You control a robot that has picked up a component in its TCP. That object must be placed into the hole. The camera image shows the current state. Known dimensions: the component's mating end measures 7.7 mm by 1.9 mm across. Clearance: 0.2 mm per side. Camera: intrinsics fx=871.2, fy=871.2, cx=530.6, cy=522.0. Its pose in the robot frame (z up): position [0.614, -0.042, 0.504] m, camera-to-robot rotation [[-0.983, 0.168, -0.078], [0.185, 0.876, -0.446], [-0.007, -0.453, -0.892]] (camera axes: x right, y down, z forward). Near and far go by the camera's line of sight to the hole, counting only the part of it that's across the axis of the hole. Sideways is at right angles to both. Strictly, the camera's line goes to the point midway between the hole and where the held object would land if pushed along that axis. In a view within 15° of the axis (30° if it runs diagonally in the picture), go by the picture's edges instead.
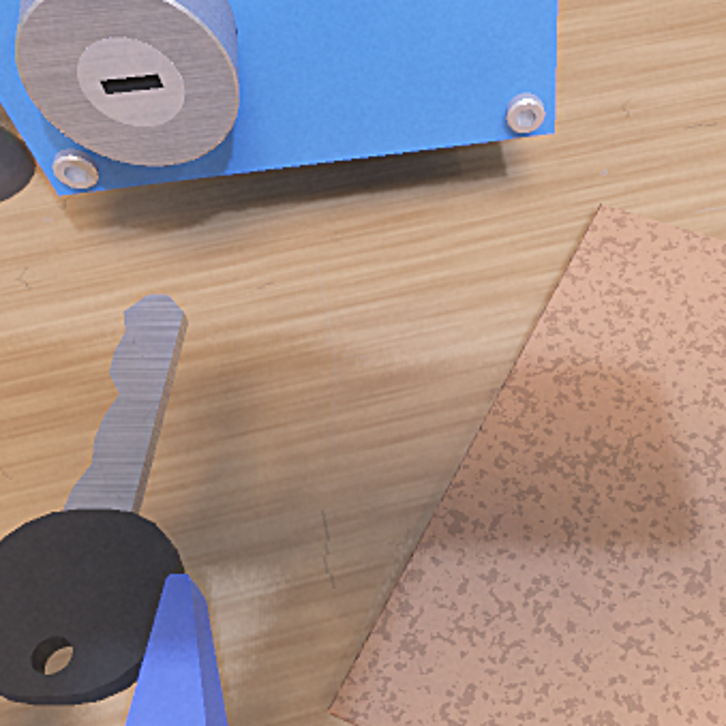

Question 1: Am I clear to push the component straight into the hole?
Not yet. Tilt the component's back end 10.1 degrees right, pivoting on its tip. Shift the component 4 mm left and 5 mm closer to the camera. Then guide it straight in.

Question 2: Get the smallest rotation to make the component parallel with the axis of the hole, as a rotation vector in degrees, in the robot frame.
[-3, 0, 10]

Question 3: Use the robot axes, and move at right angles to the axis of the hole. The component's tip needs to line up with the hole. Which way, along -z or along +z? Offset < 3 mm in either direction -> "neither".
+z

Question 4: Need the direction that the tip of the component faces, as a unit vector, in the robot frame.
[-0.18, -0.98, -0.05]

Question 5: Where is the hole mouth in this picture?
(132, 84)

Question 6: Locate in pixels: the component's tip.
(160, 299)

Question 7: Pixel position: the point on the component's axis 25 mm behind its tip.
(114, 461)

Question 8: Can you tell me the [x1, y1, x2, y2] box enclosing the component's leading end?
[149, 293, 172, 304]

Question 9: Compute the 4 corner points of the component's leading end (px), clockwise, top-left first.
(149, 293), (167, 293), (172, 304), (154, 304)

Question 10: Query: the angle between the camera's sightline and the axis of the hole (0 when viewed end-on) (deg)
36.9

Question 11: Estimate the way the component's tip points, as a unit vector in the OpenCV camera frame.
[0.00, -0.87, 0.49]

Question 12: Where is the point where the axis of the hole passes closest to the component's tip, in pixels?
(122, 268)

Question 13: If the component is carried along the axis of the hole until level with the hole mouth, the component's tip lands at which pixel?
(165, 119)
